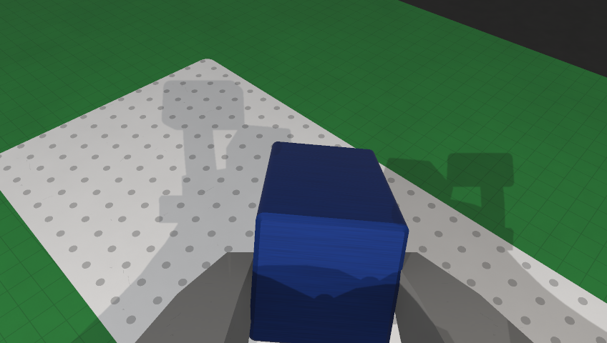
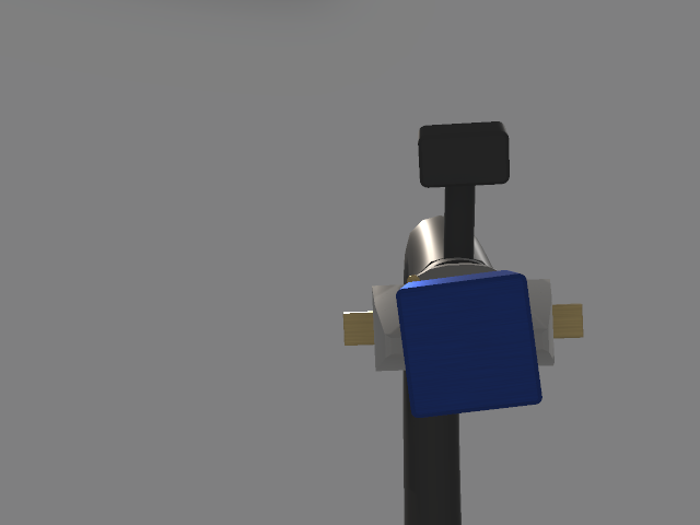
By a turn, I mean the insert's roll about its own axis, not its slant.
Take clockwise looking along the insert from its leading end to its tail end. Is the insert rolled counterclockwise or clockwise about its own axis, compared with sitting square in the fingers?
counterclockwise

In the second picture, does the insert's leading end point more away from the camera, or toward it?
toward

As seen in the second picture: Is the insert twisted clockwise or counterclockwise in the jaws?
counterclockwise

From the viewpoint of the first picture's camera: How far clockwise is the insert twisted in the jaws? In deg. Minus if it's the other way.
5.1
